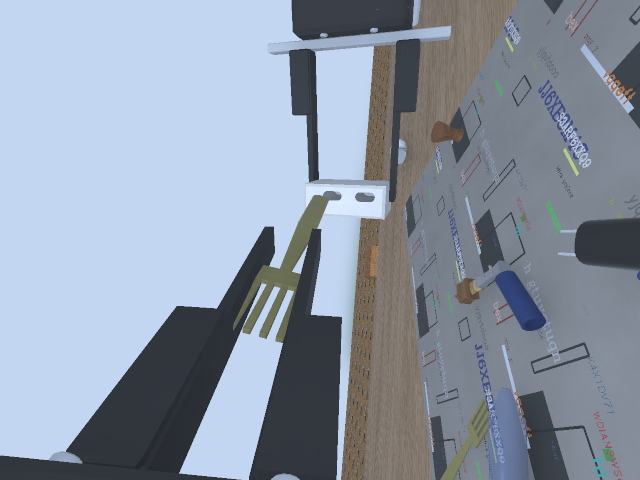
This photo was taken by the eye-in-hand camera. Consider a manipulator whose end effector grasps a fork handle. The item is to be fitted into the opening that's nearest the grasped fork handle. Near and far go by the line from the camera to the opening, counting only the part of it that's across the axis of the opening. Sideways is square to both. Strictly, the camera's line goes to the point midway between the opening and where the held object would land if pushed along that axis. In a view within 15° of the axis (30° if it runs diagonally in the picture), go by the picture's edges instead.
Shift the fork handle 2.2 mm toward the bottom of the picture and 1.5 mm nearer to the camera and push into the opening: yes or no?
No. Swing the fork handle's back end 13° toward the top of the picture and 3° further from the camera, pivoting on its leading end. Roll it 13° anticlockwise, as seen from its back end. Then make that move, and push it straight in.
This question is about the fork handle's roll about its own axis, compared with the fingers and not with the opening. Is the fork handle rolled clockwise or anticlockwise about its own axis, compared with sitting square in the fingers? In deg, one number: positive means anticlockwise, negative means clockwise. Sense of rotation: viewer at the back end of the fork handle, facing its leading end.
-10
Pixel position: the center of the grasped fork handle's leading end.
(321, 197)
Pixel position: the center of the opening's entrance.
(332, 195)
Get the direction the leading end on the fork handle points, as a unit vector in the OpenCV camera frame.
[0.15, -0.42, 0.89]
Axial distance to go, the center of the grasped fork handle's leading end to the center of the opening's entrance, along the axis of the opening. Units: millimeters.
Unclear at this size: roughly 0 to 24 mm. A closer look would settle it.
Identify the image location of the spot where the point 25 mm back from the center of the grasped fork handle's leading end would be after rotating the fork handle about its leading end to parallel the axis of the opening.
(309, 202)
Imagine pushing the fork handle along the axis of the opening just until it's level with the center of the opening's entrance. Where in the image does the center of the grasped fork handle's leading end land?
(329, 193)
